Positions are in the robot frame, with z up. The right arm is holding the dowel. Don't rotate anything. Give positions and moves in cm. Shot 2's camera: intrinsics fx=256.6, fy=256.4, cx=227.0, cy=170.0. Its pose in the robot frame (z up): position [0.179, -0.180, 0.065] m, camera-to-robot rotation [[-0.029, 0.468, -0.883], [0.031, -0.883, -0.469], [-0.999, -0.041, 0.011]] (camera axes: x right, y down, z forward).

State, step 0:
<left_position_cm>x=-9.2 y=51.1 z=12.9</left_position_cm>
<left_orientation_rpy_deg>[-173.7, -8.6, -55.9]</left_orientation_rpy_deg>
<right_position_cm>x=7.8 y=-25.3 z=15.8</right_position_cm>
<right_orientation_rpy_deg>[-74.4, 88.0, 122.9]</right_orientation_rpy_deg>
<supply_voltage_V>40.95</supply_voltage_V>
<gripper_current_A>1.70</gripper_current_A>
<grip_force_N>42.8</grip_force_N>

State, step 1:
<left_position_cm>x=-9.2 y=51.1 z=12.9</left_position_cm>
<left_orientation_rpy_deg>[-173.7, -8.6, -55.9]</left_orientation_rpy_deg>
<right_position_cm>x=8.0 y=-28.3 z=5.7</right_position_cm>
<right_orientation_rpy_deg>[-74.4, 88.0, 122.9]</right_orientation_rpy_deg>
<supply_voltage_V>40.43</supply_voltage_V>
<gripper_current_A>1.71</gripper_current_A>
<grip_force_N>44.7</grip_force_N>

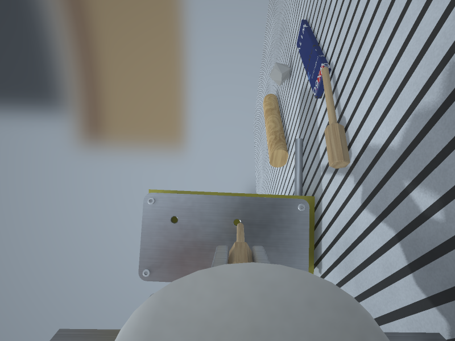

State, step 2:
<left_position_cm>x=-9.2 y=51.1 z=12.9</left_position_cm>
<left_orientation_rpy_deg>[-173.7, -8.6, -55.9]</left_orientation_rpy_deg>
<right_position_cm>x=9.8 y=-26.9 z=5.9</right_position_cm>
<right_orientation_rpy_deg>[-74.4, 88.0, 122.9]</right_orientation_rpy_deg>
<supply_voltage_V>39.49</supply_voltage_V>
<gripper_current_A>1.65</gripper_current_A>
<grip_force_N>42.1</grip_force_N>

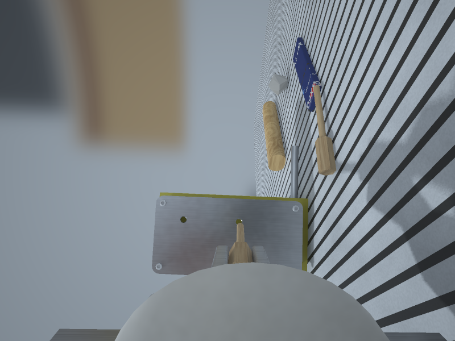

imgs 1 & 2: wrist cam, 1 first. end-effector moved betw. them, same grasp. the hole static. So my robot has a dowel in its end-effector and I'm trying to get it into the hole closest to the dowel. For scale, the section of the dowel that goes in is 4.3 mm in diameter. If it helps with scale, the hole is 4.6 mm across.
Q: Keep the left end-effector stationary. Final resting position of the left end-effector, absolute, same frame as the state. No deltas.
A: x=-9.2 y=51.1 z=12.9
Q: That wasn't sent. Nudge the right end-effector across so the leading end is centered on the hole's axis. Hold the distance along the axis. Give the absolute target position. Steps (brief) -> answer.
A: Now at x=9.8 y=-26.9 z=5.9
Move by x=0.0 y=-0.1 z=0.0
x: 9.8 + 0.0 = 9.8
y: -26.9 - 0.1 = -27.0
z: 5.9 + 0.0 = 5.9
So: x=9.8 y=-27.0 z=5.9
